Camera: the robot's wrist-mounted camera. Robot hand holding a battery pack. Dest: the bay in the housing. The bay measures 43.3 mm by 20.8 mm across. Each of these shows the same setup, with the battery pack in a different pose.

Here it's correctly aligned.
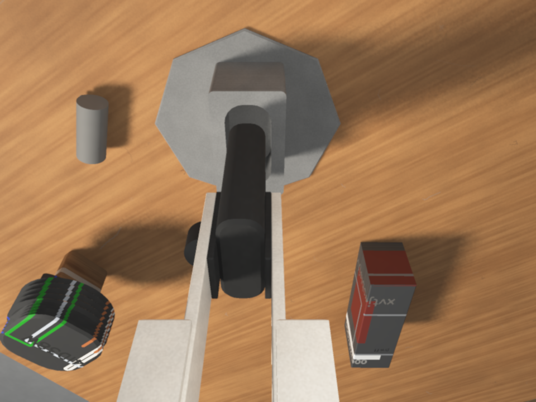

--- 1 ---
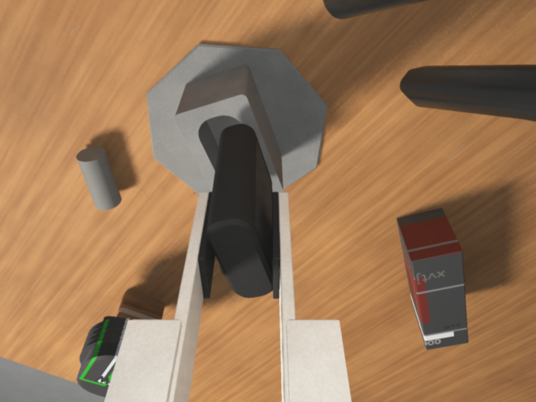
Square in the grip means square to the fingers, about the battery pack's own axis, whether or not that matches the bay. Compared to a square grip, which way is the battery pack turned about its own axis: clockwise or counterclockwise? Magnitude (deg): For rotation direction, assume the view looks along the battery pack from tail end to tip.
15.7 degrees counterclockwise
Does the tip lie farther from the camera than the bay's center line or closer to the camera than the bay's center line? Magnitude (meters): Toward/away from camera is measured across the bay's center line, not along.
0.004 m closer
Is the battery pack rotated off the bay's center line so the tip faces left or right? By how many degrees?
0.6 degrees left
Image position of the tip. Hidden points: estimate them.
(247, 160)
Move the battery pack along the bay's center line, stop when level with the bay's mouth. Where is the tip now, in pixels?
(247, 151)
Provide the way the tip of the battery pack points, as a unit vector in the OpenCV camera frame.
[-0.01, -0.63, 0.78]

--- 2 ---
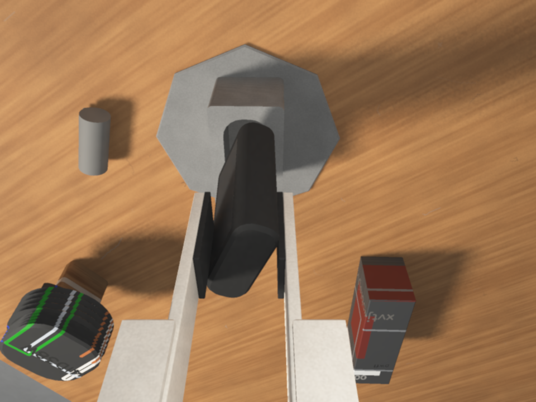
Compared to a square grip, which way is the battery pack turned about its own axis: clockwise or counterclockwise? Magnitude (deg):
23.2 degrees clockwise
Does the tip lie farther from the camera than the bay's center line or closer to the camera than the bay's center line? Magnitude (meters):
0.007 m closer
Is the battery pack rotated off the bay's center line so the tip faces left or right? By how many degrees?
2.5 degrees left
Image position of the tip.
(245, 157)
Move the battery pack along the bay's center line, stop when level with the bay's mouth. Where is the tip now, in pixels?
(246, 148)
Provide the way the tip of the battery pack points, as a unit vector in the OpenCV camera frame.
[-0.02, -0.66, 0.75]

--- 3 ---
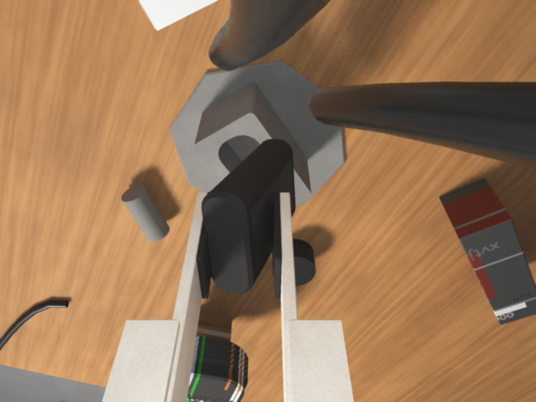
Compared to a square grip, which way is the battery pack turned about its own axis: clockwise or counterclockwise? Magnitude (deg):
4.4 degrees counterclockwise
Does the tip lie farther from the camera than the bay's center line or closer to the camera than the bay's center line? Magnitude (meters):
0.005 m closer
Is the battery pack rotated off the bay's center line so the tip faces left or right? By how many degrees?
17.0 degrees right
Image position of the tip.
(278, 179)
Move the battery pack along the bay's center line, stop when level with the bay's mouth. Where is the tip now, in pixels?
(277, 163)
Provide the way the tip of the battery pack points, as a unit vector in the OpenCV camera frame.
[0.29, -0.40, 0.87]

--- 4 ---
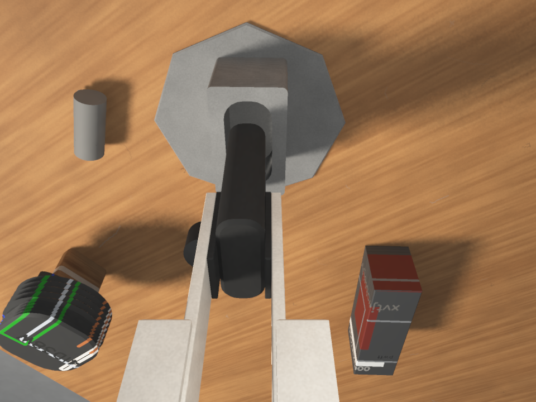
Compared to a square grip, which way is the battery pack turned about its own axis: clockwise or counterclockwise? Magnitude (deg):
0.0 degrees
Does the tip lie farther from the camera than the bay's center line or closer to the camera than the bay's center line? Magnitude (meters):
0.004 m farther
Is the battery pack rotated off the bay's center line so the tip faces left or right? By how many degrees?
1.5 degrees left
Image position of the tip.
(248, 159)
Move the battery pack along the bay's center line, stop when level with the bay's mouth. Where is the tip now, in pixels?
(248, 154)
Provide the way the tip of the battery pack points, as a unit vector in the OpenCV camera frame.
[0.00, -0.63, 0.78]

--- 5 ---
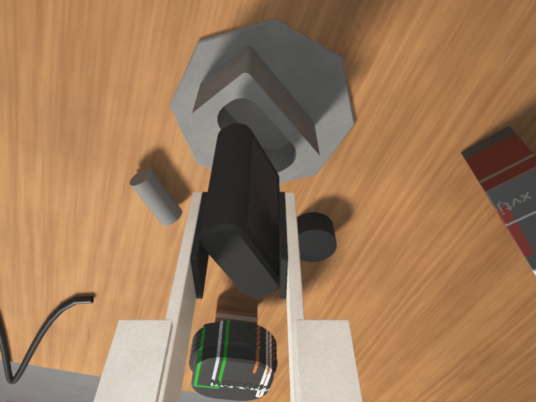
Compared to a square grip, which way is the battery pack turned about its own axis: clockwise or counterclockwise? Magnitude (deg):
26.7 degrees counterclockwise
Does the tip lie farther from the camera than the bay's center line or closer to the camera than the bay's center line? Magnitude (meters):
0.003 m farther
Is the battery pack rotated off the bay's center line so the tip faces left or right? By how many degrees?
0.4 degrees right
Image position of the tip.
(249, 157)
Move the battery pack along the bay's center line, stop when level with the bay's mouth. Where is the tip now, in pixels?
(250, 143)
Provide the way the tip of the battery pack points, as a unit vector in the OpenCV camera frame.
[0.01, -0.65, 0.76]

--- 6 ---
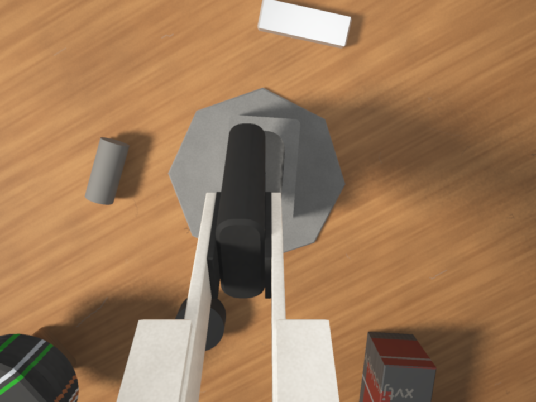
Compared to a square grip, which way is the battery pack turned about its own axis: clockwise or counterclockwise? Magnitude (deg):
0.0 degrees
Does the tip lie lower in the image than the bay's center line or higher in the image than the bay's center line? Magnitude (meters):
0.009 m higher
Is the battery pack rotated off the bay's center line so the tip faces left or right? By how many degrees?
0.8 degrees right
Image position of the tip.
(248, 159)
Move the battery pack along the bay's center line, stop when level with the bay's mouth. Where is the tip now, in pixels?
(248, 157)
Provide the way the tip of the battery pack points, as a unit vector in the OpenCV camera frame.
[0.00, -0.63, 0.78]

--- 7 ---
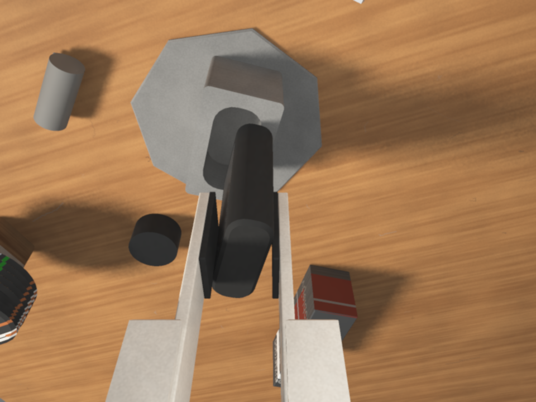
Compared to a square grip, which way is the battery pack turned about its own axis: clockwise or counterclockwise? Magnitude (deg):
14.8 degrees clockwise
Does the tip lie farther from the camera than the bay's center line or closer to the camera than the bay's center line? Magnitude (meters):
0.003 m farther
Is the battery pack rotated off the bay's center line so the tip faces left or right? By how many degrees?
0.0 degrees
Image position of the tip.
(247, 159)
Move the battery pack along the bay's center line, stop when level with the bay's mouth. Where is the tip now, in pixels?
(247, 159)
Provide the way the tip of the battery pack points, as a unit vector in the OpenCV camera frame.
[0.00, -0.63, 0.78]
